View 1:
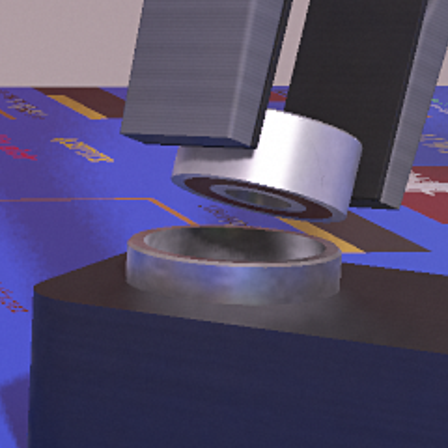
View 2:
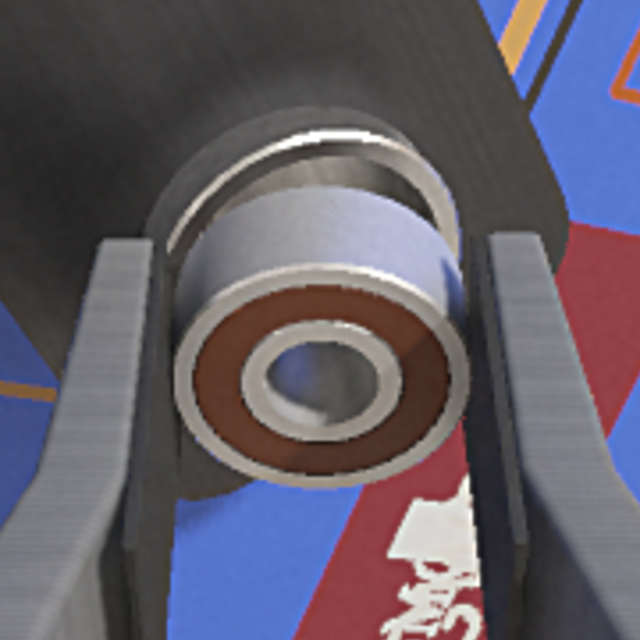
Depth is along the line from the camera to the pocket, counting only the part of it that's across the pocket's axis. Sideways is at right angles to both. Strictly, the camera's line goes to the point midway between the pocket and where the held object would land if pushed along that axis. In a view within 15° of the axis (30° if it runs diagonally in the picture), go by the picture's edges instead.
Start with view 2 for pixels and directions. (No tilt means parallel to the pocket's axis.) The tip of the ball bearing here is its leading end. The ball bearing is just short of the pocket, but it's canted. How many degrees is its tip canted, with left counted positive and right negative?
-21°
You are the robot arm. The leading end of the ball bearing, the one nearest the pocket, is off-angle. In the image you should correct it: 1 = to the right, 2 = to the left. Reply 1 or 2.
2
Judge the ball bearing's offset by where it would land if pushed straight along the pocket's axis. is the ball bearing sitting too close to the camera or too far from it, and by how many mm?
too close to the camera, 2.6 mm
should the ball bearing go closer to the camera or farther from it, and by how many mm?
farther from the camera, 2.6 mm
